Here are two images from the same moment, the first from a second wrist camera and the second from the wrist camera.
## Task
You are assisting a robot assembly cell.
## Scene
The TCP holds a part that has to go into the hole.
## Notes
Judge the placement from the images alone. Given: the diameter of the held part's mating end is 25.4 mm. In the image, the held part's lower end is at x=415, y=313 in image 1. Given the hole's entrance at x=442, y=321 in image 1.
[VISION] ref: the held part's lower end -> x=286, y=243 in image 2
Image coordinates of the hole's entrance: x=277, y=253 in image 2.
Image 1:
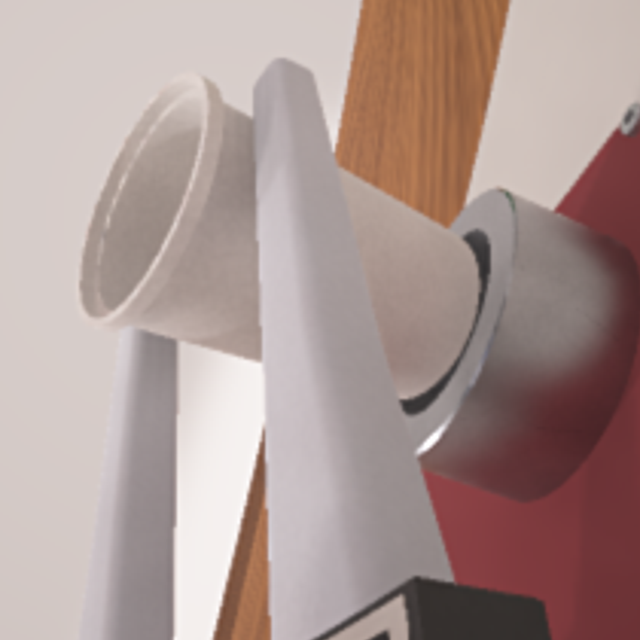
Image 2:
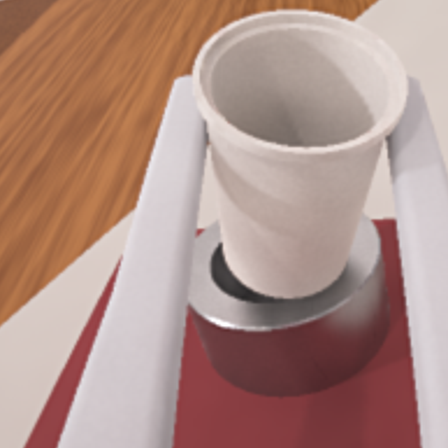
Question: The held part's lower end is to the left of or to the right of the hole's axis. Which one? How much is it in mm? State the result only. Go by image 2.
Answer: right, 2.2 mm
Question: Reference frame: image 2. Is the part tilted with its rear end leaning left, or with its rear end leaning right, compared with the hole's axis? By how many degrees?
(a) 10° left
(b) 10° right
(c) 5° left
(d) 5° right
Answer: b
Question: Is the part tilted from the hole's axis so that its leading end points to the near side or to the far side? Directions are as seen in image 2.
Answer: far side
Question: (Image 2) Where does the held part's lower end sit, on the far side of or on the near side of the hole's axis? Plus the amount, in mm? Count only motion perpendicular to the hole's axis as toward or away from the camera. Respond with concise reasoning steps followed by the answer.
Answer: Image 2: leading end at x=286, y=243, hole at x=277, y=253
Image 1: leading end at x=415, y=313, hole at x=442, y=321
Let g be the gap along the axis, d the offset away from image 2's camera, and s the offset to the right in image 2
s ≈ 2.2 mm
In image 2 it looks 1.6 mm out along the axis: 0.78 g + 0.62 d - 0.01 s = 1.6
In image 1 it looks 4.0 mm out along the axis: 0.95 g + 0.27 d - 0.14 s = 4.0
Solving: g = 5.9 mm, d = -4.8 mm
Answer: near side, 4.8 mm
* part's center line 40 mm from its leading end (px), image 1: x=170, y=211
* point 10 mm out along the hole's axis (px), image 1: x=382, y=298
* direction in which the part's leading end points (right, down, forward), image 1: [0.85, 0.36, 0.38]
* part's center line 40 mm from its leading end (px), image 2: x=299, y=96
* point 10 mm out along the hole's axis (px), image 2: x=268, y=216
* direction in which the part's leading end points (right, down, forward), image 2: [-0.06, 0.72, 0.69]
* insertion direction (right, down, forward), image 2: [0.18, 0.87, 0.46]
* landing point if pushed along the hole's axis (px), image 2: x=291, y=265
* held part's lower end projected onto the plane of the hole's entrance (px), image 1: x=451, y=328
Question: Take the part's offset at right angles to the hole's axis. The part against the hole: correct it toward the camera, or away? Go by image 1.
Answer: away
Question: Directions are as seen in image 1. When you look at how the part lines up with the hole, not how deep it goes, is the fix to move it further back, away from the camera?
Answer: Yes
